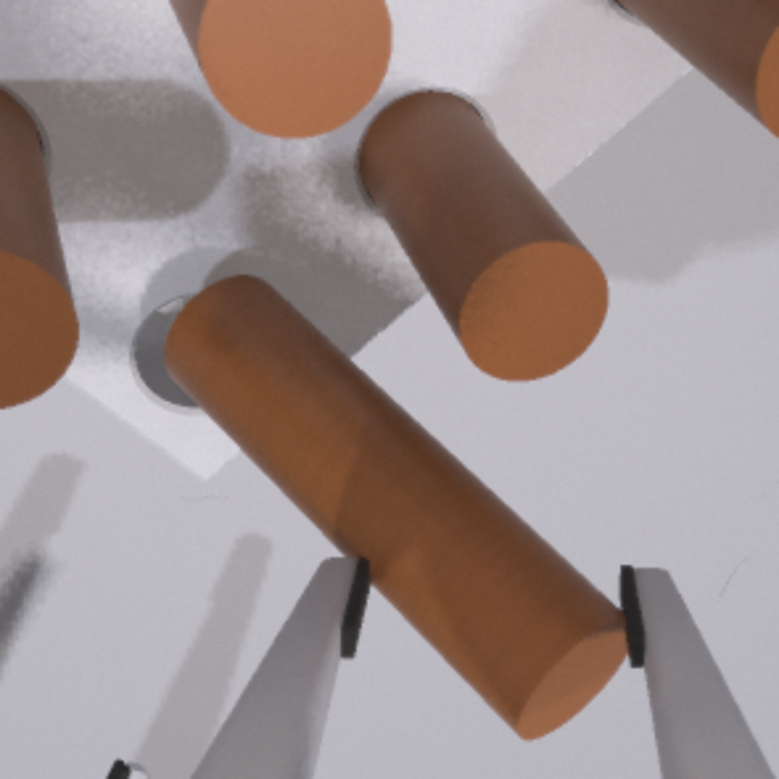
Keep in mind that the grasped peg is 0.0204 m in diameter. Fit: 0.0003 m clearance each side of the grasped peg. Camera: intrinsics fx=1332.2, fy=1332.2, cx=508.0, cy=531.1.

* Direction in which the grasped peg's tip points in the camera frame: [-0.66, -0.62, 0.42]
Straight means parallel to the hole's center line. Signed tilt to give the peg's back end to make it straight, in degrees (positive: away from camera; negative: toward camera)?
-15°
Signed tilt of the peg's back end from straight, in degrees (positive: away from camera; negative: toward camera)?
+15°
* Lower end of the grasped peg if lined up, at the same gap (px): (213, 382)
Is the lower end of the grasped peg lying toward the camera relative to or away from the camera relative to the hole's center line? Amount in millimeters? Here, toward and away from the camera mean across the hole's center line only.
Toward, 7.9 mm
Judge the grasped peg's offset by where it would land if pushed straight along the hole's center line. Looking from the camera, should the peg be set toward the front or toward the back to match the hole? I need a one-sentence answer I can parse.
It should be set toward the back.
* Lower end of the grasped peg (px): (222, 333)
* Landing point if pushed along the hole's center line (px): (213, 307)
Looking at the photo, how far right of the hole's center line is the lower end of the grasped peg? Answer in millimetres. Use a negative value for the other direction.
3.8
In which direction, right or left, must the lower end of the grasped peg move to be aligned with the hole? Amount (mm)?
Left, 3.8 mm
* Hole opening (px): (204, 355)
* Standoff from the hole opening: 7.7 mm
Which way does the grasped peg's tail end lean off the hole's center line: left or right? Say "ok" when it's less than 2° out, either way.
Right
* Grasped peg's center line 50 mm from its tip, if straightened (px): (298, 540)
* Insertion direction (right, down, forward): [-0.34, -0.62, 0.71]
